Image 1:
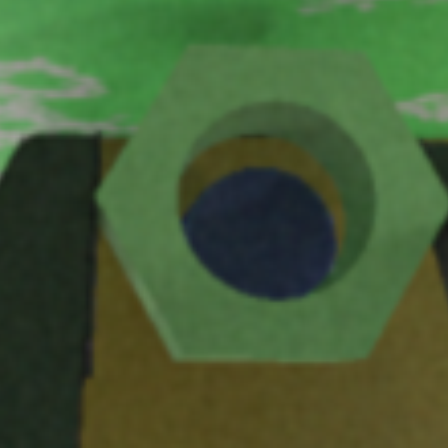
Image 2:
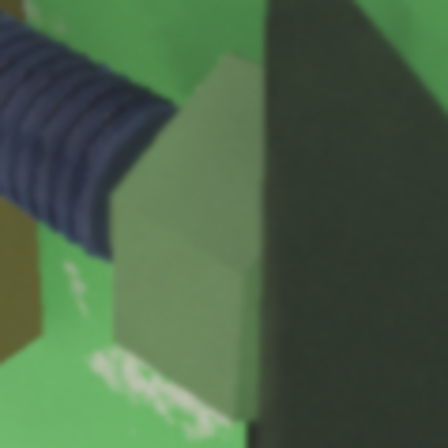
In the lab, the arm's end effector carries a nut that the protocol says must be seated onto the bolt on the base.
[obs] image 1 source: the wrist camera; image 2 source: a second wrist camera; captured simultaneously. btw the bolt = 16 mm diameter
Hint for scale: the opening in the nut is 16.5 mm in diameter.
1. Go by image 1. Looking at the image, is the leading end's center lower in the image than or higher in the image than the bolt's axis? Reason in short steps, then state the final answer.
Leading end at [256, 222], bolt at [262, 242]
Gap along the axis ≈ 7.3 mm
Pushed straight on, it lands at [244, 233]
Its miss has a component of 9.6 px up in the image
Scale that way ≈ 10.09 px/mm
Offset = 9.6 / 10.09 = 1.0 mm
=> higher
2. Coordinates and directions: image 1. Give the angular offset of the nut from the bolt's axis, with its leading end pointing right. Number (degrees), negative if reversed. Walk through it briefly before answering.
Leading end at [256, 222]
10 mm back along its center line: [271, 206]
If it were straight, that would be at [276, 204]
The difference has a component of 4.7 px left
At about 11.64 px/mm, that's 4.7 / 11.64 = 0.4 mm
Its tail end leans asin(0.4 / 10) = 2° that way, so its leading end points right
=> 2
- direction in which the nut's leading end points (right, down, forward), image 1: [0.01, 0.17, 0.98]
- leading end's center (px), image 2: [218, 203]
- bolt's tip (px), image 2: [148, 188]
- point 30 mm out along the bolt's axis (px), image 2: [428, 356]
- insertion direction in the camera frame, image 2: [-0.70, -0.44, 0.56]
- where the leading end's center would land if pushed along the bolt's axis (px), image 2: [156, 167]
